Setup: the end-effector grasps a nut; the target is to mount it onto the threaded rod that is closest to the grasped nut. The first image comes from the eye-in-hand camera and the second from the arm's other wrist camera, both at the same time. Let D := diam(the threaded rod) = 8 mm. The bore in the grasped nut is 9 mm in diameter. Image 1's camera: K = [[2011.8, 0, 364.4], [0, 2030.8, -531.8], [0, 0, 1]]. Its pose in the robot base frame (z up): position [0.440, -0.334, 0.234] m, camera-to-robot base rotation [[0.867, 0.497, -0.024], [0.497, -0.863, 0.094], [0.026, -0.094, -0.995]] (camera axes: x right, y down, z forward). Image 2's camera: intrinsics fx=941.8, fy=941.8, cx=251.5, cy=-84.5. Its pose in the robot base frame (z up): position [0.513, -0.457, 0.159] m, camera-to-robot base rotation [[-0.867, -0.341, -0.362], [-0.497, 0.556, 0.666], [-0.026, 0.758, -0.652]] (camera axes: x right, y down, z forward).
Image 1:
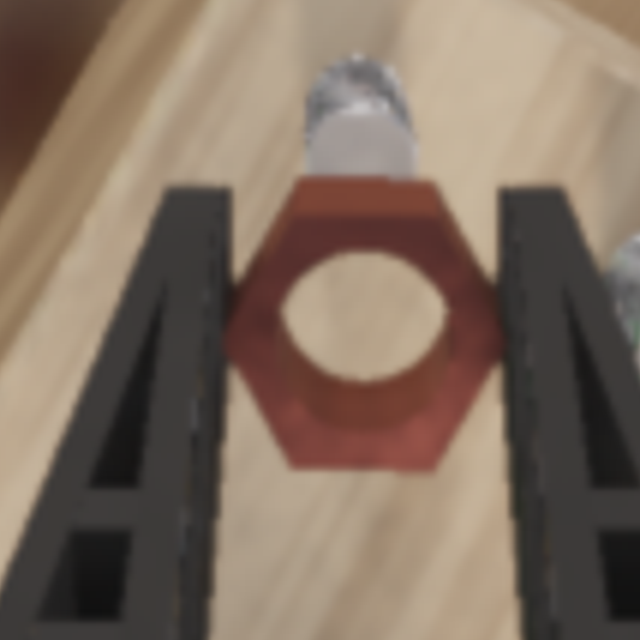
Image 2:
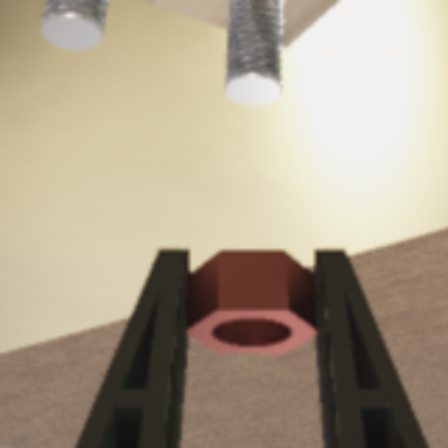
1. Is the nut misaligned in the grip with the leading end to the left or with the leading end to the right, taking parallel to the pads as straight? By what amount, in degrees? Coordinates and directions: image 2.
0°

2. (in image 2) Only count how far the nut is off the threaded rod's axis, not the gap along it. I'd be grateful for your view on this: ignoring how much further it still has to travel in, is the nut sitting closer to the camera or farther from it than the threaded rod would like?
closer

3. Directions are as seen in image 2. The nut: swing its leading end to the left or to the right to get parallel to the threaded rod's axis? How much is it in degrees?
1° right

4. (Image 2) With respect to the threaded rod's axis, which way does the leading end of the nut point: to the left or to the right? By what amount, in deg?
1° left

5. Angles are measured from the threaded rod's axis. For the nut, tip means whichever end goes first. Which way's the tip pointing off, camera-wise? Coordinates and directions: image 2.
Away from the camera.
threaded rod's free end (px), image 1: [362, 166]
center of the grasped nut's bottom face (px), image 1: [364, 294]
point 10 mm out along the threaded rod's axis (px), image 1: [366, 207]
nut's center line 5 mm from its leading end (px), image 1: [364, 329]
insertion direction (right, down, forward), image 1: [-0.03, 0.09, 1.00]
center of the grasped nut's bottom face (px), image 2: [252, 272]
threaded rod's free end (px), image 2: [253, 91]
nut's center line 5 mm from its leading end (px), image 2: [252, 316]
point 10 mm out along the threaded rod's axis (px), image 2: [251, 161]
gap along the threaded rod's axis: 24.2 mm
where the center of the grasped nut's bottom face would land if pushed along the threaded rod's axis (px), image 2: [256, 87]
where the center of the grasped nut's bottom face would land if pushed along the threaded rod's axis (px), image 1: [355, 180]
